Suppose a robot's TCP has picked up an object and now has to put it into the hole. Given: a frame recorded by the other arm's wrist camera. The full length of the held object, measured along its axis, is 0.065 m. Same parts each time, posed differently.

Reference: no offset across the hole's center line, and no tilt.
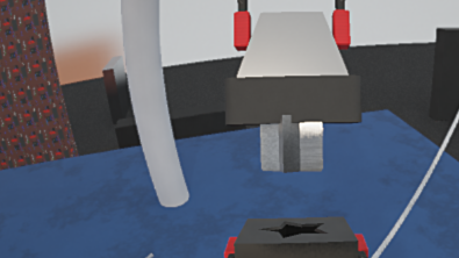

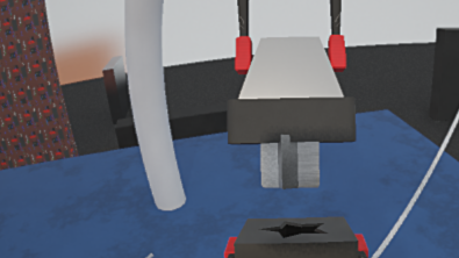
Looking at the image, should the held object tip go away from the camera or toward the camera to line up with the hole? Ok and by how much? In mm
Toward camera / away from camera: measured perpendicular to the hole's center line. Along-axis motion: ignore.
Toward, 8.4 mm
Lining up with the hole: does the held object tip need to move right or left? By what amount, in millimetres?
Right, 0.8 mm
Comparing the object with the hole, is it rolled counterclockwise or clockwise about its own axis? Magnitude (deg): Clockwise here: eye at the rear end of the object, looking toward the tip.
0°
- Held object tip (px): (292, 186)
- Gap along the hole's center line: 16.5 mm

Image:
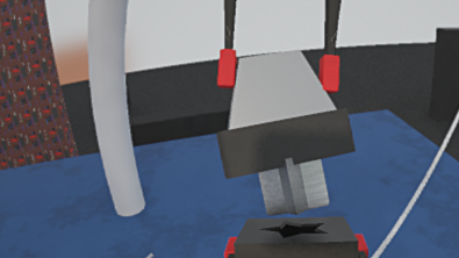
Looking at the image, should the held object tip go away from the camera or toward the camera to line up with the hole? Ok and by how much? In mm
Toward, 1.5 mm
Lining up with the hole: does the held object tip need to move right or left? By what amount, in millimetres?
Left, 1.5 mm
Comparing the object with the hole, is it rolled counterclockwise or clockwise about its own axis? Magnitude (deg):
Counterclockwise, 14°
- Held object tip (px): (299, 208)
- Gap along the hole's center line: 8.1 mm
